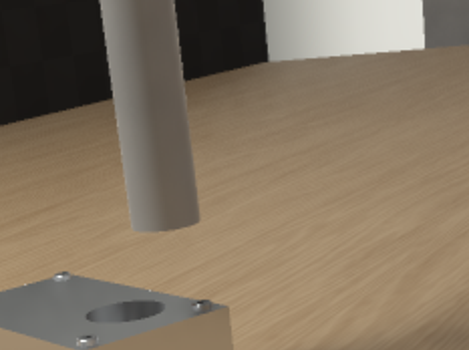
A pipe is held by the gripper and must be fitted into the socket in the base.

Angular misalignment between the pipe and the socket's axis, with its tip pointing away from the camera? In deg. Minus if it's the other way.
1
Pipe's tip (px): [166, 223]
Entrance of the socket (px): [125, 311]
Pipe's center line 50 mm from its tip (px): [143, 46]
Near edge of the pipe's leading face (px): [167, 230]
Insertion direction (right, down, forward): [0.12, 0.95, 0.28]
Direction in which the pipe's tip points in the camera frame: [0.12, 0.95, 0.30]

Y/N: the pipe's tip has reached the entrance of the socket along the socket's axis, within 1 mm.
No
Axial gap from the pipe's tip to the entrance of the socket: 26.0 mm
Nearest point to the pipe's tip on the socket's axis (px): [114, 226]
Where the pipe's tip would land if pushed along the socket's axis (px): [176, 310]
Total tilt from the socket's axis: 1 degree
